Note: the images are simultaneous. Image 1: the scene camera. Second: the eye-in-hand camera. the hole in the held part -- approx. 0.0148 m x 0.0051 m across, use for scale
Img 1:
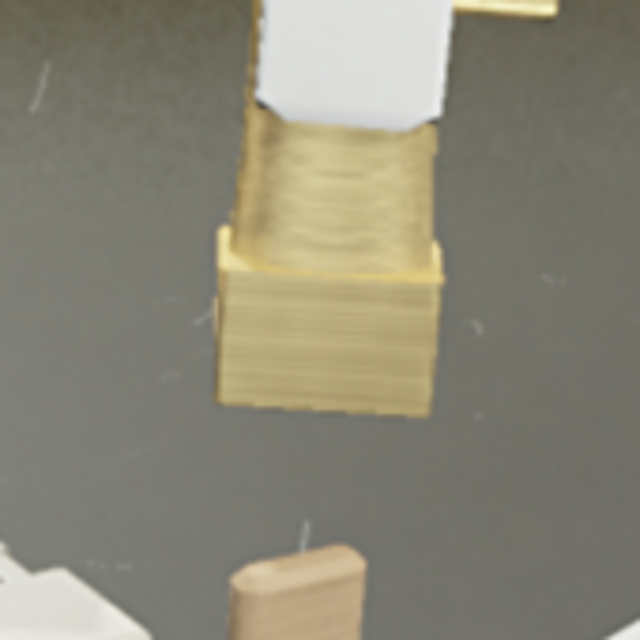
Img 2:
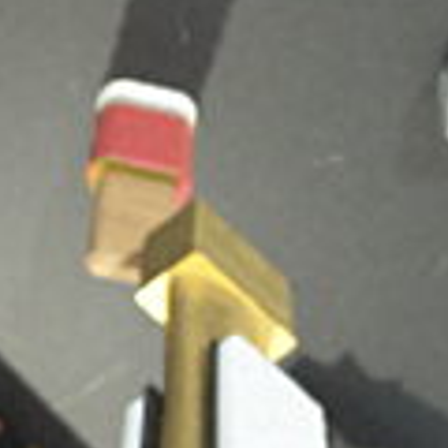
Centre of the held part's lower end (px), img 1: x=321, y=390
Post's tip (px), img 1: x=300, y=561
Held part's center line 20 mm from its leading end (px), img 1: x=334, y=194
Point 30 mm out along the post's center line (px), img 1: x=325, y=266
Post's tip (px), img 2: x=128, y=274
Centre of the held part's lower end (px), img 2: x=216, y=260
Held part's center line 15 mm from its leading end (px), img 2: x=217, y=325
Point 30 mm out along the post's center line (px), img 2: x=113, y=411
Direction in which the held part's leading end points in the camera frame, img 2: [-0.02, -0.39, 0.92]
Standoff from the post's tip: 10.0 mm
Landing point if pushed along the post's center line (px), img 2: x=216, y=220
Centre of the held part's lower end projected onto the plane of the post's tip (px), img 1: x=313, y=482
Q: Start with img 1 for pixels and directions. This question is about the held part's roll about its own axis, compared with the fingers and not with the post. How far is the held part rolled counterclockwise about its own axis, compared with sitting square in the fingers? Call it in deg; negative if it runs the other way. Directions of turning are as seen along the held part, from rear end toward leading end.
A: 0
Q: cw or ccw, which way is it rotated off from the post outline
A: cw
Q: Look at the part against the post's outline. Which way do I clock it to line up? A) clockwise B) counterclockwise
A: B
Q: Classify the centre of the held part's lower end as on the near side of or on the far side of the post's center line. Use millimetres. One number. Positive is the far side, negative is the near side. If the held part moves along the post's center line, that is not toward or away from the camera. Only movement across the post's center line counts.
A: 17.5
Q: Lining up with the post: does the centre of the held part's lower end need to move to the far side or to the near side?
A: Near side
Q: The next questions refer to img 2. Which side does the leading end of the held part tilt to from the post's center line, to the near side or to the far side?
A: Far side
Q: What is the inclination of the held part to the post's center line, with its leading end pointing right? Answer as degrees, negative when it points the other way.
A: -1
